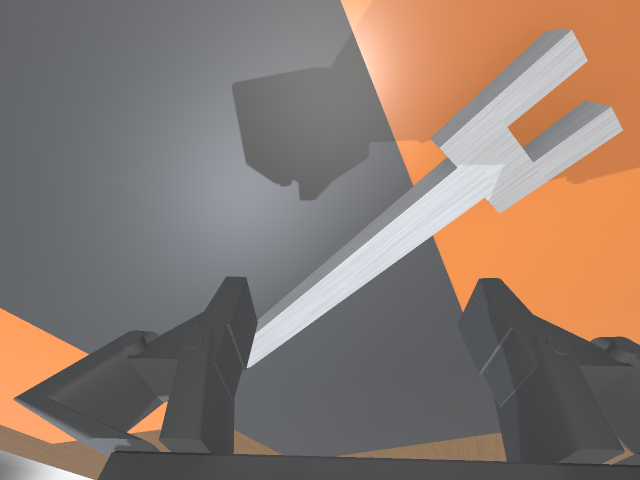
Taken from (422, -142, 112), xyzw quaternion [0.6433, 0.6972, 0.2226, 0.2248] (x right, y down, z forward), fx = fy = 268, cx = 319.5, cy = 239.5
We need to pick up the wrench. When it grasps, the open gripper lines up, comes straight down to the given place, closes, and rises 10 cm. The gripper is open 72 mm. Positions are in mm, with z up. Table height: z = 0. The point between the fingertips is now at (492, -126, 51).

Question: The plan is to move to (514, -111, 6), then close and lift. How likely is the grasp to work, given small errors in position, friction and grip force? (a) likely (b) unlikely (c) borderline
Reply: c

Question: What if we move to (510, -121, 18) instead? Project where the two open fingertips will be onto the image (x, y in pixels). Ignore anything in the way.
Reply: (280, 271) and (431, 272)
